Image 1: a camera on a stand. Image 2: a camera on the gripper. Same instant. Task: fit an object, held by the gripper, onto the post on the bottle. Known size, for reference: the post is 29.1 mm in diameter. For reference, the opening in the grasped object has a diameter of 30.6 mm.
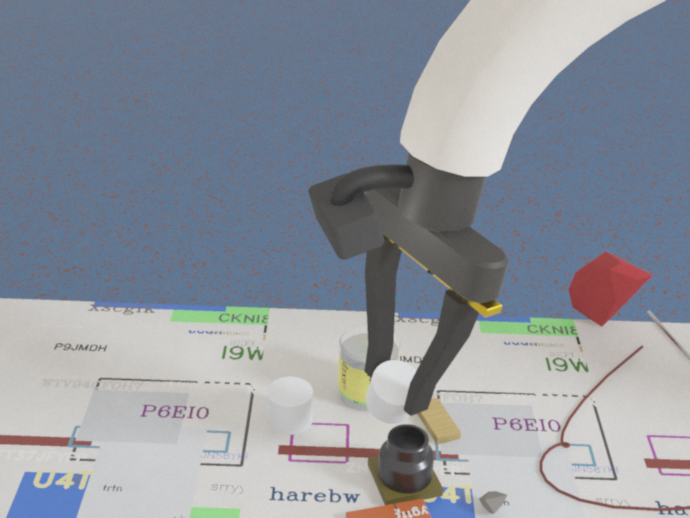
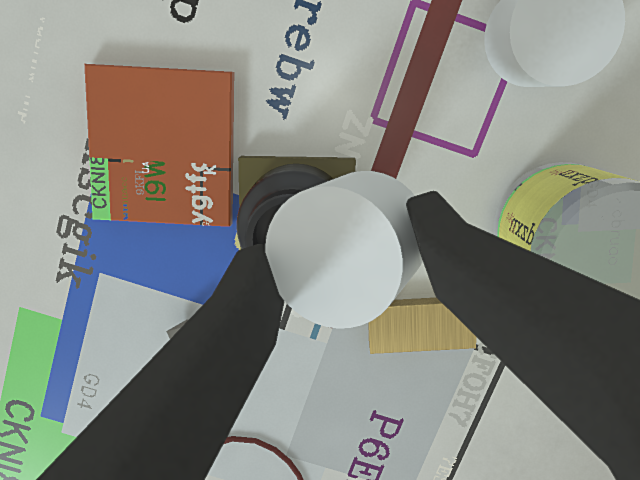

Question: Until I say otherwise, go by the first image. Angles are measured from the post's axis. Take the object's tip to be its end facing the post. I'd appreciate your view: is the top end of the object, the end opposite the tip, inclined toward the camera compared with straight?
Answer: Yes
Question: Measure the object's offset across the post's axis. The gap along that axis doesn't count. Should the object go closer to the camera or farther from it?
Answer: Closer
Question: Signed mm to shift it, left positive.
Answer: -15 mm
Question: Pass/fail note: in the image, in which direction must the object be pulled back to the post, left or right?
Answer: Right
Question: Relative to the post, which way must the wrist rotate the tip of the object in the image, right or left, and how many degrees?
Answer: Right, 8 degrees
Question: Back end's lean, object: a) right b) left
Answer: a
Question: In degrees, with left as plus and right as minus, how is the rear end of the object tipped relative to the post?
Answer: -8°
